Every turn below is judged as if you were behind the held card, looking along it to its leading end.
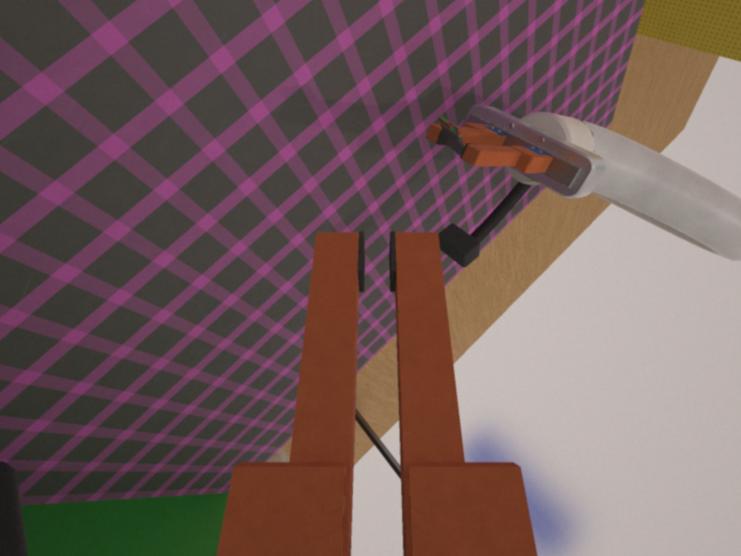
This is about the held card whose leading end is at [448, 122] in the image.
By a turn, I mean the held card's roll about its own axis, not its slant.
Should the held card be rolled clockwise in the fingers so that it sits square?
yes
